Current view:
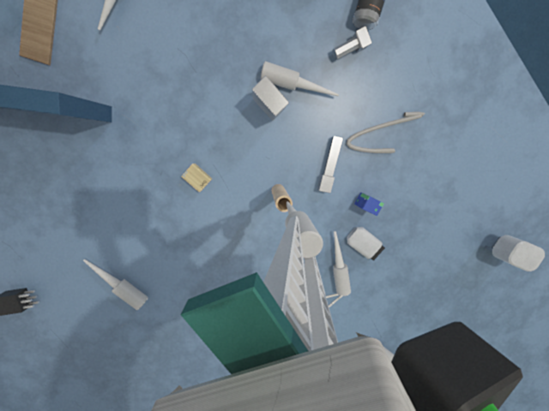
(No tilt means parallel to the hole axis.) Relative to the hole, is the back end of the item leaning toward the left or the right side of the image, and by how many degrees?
Toward the right side, 2 degrees

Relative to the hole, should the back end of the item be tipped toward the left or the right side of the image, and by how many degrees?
Toward the left side, 2 degrees

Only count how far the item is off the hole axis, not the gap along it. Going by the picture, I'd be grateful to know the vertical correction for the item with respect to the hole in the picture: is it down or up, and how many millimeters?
Down, 2 mm

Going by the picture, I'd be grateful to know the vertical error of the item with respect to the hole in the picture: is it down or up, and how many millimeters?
Up, 2 mm

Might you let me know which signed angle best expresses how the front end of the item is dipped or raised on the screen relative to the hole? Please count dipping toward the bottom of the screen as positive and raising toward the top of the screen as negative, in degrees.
-5°

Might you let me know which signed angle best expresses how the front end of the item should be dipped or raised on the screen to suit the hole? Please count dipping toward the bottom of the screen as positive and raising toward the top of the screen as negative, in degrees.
+5°

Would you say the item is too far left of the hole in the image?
No

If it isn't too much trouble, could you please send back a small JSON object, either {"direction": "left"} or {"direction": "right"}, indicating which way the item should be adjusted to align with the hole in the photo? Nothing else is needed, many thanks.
{"direction": "left"}
